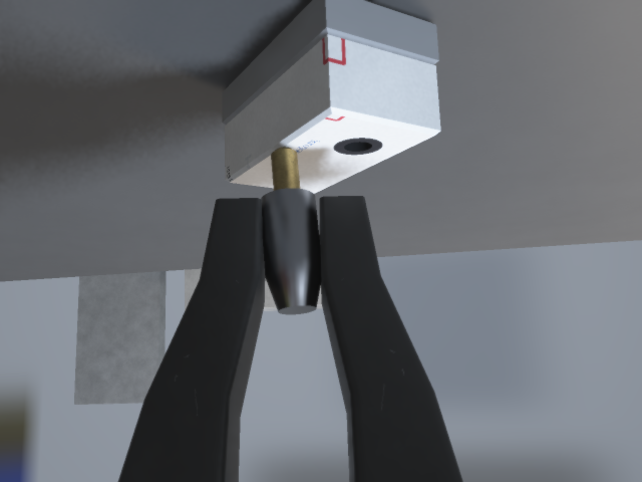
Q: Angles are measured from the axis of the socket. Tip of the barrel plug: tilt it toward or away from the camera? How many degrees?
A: Toward, 8°
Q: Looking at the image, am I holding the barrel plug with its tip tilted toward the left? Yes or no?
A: Yes
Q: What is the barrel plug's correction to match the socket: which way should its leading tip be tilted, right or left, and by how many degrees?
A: Right, 4 degrees
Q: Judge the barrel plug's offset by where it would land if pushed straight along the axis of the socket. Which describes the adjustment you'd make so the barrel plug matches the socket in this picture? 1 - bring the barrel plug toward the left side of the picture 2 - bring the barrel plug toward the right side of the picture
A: 2
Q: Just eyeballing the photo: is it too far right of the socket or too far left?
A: It's too far left.
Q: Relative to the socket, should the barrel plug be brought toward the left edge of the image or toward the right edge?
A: It should be brought toward the right edge.
